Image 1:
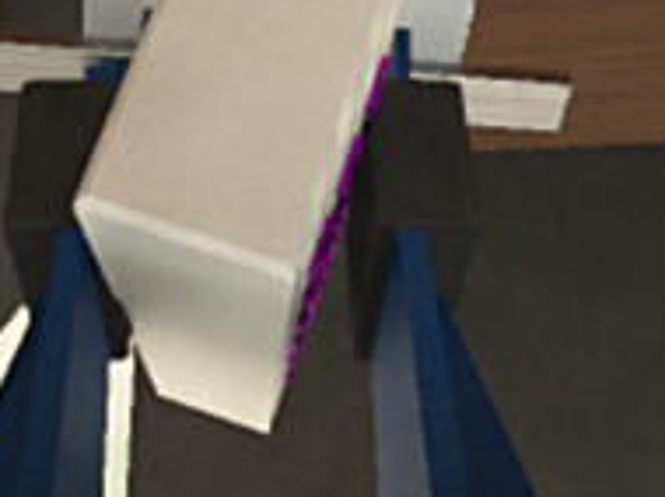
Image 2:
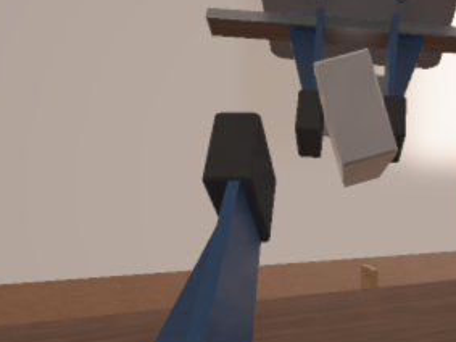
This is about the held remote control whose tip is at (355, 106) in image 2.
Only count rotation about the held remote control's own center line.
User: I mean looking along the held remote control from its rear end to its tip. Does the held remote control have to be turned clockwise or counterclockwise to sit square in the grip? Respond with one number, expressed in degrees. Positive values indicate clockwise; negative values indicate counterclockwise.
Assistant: -19.5
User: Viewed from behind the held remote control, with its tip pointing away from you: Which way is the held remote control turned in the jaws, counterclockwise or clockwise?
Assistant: clockwise
